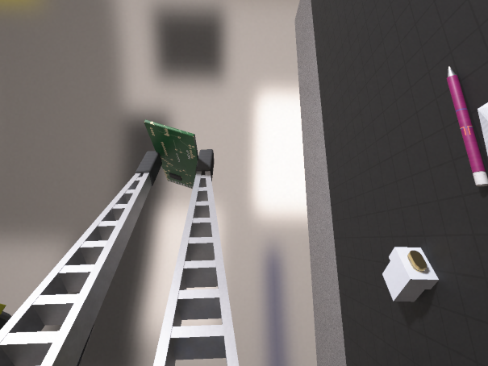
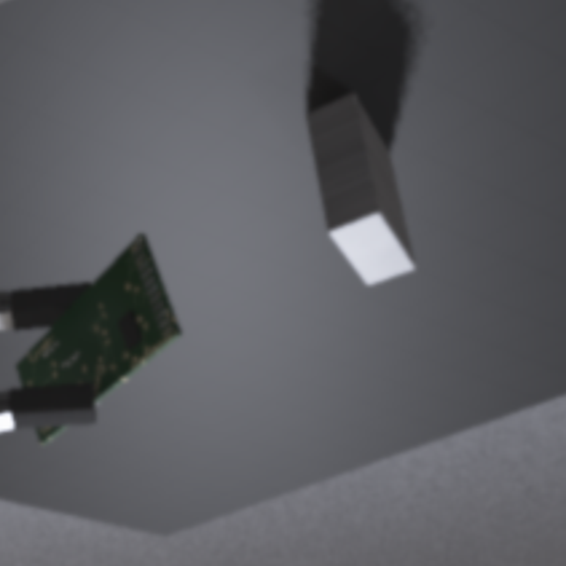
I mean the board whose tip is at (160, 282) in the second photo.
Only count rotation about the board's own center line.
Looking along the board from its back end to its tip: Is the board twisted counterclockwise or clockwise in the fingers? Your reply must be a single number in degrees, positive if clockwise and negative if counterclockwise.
+19

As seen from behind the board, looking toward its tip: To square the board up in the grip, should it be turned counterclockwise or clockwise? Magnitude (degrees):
19 degrees counterclockwise

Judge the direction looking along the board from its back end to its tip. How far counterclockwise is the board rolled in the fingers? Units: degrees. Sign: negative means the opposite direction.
-19

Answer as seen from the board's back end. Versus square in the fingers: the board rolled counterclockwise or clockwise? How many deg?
19 degrees clockwise
